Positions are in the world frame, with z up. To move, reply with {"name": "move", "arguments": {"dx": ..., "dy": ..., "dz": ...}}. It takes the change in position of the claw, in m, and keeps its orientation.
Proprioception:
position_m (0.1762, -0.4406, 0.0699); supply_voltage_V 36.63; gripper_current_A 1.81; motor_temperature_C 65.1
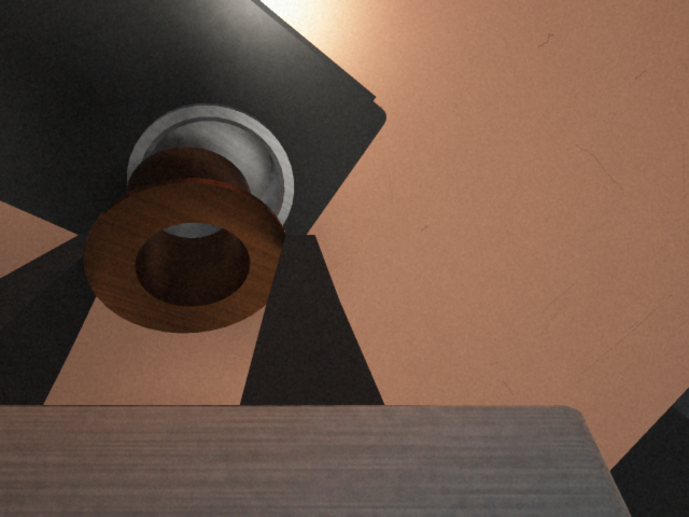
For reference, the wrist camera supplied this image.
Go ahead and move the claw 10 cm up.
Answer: {"name": "move", "arguments": {"dx": 0.0000, "dy": 0.0000, "dz": 0.1000}}
